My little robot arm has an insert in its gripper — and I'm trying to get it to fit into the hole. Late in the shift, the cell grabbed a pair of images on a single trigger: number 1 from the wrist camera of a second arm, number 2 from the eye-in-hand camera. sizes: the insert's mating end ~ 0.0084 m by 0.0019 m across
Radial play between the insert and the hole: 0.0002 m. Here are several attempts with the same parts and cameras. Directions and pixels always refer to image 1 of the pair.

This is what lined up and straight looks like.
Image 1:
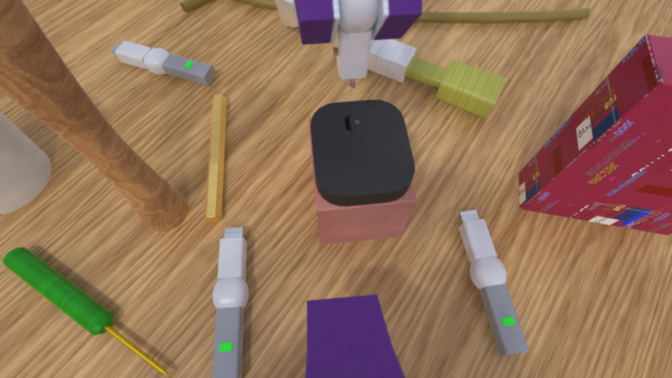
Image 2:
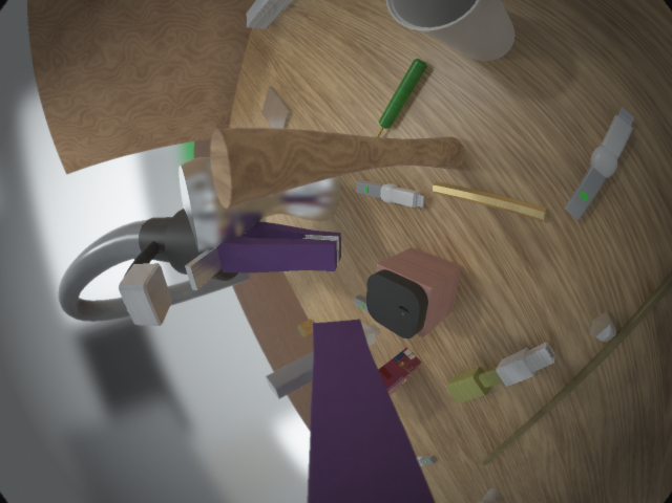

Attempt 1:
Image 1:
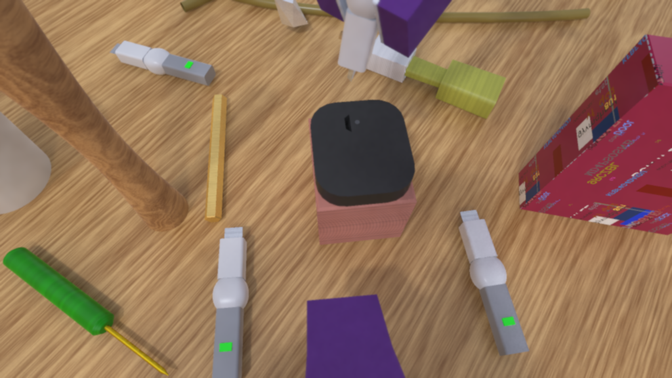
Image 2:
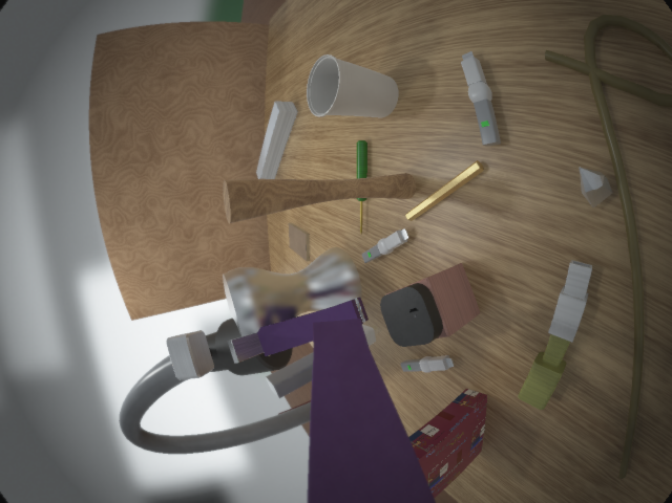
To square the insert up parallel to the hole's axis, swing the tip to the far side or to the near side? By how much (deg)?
Far side, 4.0 degrees

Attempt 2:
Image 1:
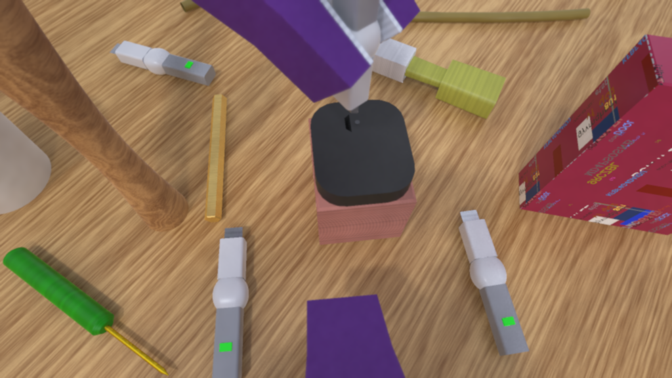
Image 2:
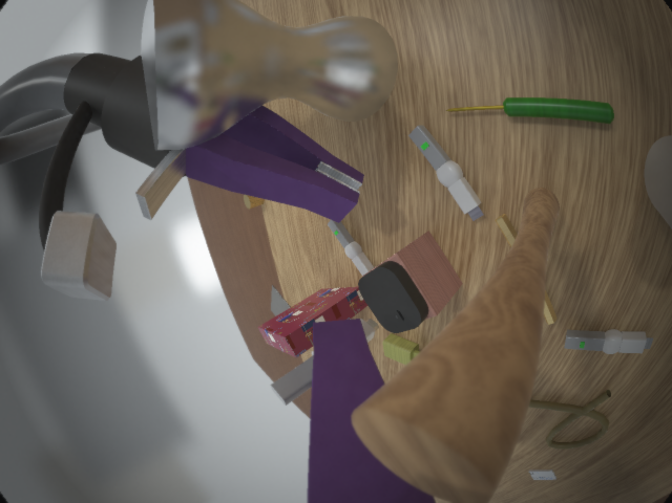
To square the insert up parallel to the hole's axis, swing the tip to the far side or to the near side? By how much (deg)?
Near side, 0.1 degrees

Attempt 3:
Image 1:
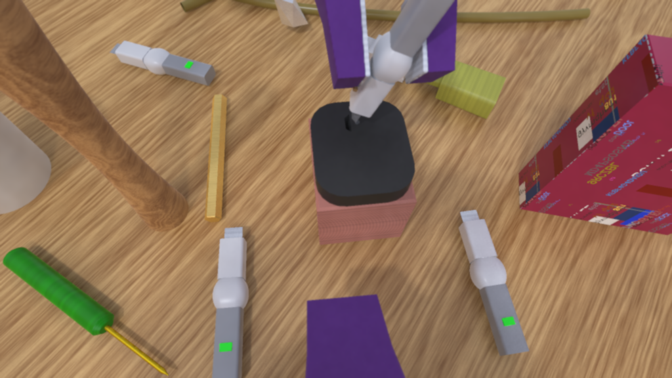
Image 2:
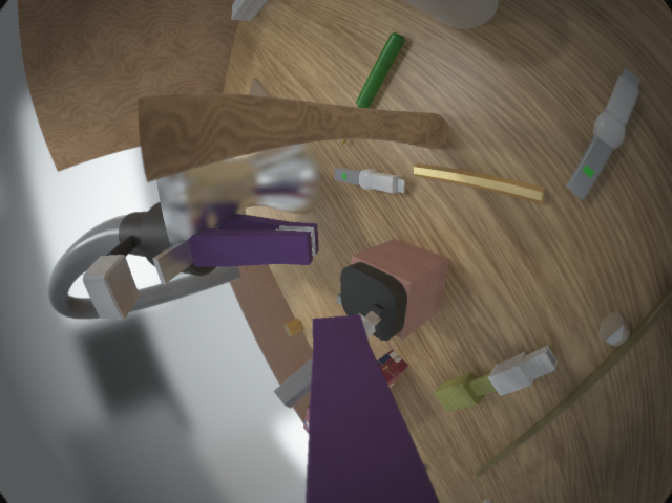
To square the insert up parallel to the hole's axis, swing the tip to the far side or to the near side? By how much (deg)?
Far side, 3.7 degrees

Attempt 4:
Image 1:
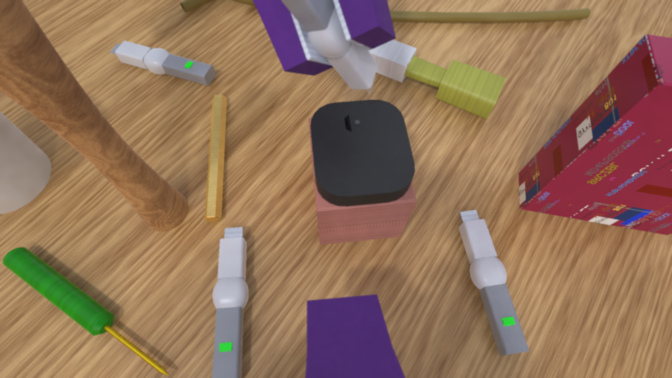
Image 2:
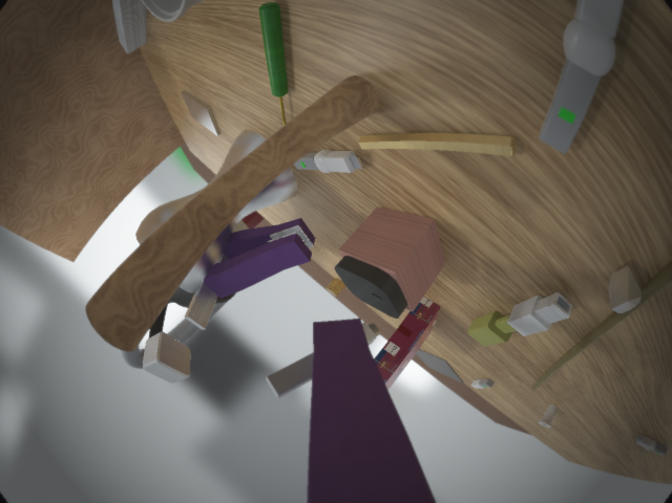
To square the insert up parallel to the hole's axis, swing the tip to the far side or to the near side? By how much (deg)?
Near side, 7.3 degrees

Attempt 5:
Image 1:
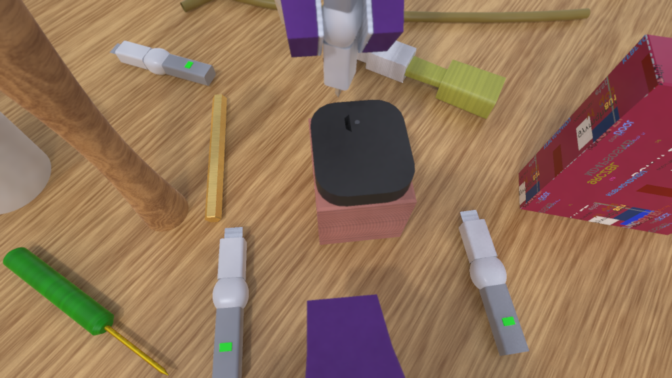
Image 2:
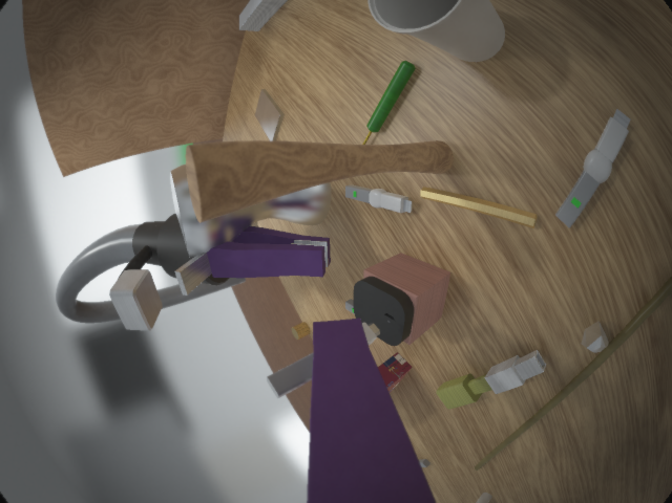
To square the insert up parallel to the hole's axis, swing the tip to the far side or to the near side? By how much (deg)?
0.0 degrees
